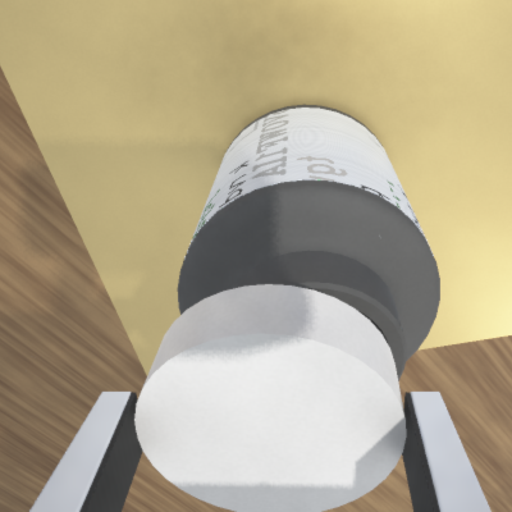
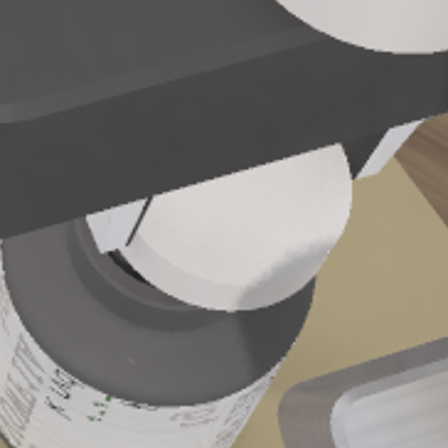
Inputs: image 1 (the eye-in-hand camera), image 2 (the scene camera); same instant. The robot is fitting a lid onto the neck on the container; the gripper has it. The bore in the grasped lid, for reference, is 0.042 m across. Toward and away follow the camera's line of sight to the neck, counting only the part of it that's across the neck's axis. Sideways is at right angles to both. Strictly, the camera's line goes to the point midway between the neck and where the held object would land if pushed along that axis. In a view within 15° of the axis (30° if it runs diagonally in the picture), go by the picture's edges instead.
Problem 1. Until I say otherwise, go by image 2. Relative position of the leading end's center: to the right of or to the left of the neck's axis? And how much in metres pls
0.0066 m right

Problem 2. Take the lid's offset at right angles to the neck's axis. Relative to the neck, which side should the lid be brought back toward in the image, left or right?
Left

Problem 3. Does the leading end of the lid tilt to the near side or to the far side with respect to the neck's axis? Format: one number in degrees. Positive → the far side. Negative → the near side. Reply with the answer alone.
-2

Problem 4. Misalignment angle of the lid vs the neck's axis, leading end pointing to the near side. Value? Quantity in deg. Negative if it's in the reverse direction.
2

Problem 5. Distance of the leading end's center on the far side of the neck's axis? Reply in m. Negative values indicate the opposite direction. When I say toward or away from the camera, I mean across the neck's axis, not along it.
0.0034

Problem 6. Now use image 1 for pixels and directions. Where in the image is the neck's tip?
(311,362)

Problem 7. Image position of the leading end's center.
(276,378)

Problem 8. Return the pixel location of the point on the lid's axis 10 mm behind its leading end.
(271,426)

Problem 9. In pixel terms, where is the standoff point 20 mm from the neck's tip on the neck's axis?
(314,456)

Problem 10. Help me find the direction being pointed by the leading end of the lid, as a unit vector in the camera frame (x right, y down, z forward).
[0.02, -0.41, 0.91]

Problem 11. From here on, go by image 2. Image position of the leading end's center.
(218,201)

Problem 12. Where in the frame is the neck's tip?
(175,214)

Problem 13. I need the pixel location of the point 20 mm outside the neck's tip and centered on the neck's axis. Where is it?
(193,170)

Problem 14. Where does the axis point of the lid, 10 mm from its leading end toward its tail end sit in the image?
(229,178)

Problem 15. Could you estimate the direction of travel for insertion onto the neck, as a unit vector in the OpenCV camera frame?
[-0.05, 0.49, 0.87]

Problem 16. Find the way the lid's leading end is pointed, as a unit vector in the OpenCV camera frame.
[-0.09, 0.51, 0.86]

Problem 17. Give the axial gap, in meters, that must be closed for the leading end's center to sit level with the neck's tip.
0.0058 m

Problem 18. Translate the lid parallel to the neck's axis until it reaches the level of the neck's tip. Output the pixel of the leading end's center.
(212,214)

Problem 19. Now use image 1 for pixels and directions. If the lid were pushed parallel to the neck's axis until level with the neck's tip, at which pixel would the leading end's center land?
(277,355)

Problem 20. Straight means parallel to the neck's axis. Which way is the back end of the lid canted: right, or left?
It's canted left.

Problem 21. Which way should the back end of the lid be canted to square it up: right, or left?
It should be canted right.
